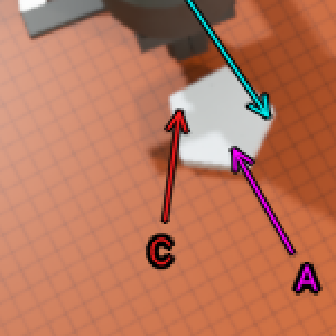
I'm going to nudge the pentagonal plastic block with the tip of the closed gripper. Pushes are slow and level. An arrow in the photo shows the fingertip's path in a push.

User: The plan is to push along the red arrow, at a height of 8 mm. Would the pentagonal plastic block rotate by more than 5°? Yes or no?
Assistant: Yes
